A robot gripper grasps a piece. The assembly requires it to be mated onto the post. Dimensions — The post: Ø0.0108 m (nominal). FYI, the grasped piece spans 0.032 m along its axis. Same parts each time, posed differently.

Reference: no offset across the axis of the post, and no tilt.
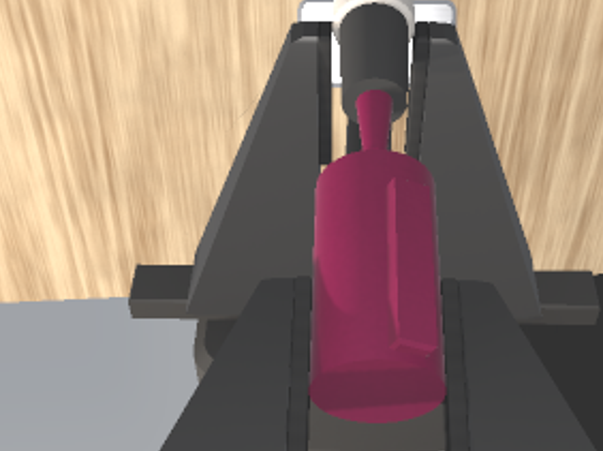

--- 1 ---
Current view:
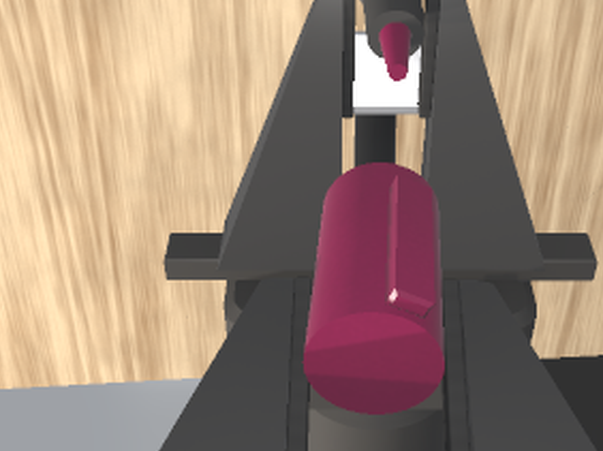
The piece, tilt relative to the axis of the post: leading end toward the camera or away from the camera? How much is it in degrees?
Away, 10 degrees
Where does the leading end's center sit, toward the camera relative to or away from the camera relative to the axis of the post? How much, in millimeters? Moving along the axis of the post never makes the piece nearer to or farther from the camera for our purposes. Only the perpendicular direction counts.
Away, 0.9 mm
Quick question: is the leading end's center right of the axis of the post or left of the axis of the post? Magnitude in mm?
Left, 3.8 mm
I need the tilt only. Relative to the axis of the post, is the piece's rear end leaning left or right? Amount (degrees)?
Left, 3 degrees
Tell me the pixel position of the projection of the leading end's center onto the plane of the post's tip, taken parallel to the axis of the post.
[374, 79]
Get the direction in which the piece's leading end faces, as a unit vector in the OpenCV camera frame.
[0.07, -0.66, 0.75]

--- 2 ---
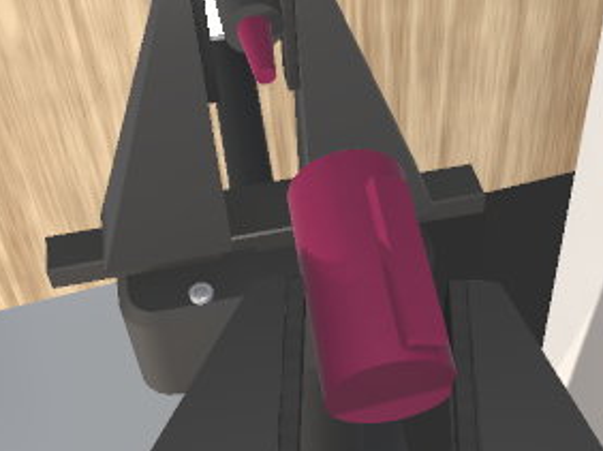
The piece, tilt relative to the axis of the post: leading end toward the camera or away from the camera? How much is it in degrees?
Away, 1 degree
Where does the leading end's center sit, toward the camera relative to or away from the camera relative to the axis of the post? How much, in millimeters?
Toward, 1.5 mm
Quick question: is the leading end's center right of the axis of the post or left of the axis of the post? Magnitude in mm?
Right, 7.0 mm
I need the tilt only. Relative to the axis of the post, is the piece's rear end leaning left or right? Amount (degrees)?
Left, 3 degrees
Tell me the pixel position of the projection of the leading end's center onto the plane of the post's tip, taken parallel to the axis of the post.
[308, 57]
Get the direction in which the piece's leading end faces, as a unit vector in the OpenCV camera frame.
[-0.16, -0.85, 0.50]

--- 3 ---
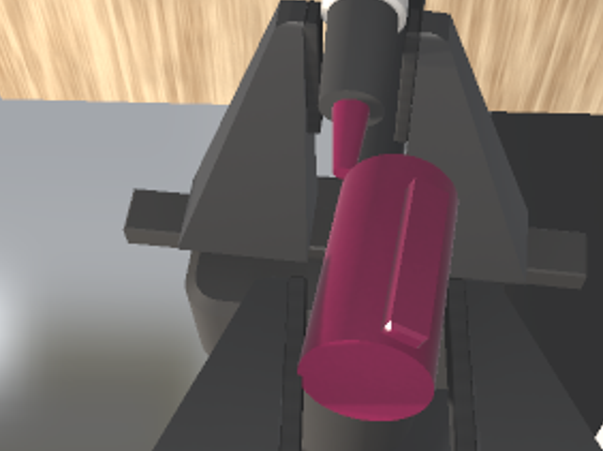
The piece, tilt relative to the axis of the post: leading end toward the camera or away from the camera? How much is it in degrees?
Away, 19 degrees
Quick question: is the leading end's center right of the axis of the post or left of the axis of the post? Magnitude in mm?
Right, 8.1 mm
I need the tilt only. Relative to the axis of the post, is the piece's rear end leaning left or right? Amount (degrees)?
Left, 4 degrees
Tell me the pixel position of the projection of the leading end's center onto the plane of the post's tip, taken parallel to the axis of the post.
[401, 179]
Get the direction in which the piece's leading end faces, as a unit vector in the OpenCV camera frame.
[0.17, -0.77, 0.61]

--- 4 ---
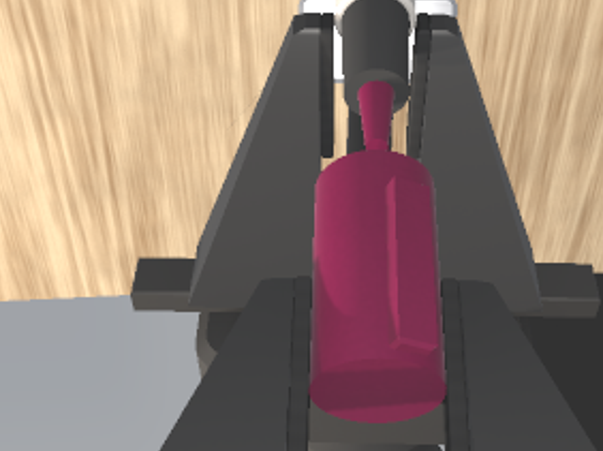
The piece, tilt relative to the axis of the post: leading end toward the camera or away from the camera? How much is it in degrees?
0 degrees
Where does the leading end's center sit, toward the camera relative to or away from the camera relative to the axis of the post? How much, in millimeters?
Away, 0.2 mm
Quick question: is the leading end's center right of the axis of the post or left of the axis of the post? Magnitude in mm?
Left, 0.3 mm
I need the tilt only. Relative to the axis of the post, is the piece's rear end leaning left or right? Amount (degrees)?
0 degrees
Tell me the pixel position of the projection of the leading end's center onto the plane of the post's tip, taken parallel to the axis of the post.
[374, 147]
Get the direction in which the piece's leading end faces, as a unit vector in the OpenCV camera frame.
[0.02, -0.85, 0.53]

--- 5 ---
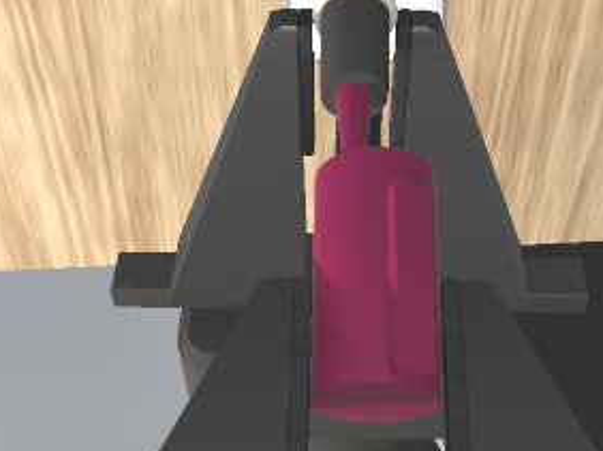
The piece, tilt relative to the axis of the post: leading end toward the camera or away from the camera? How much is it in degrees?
Toward, 7 degrees
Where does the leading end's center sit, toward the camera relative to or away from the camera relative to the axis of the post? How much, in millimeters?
0.0 mm
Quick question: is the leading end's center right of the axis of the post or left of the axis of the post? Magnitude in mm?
Right, 2.9 mm
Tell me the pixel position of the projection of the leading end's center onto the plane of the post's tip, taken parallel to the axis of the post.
[375, 153]
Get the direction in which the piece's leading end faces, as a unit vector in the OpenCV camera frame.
[0.01, -0.93, 0.38]
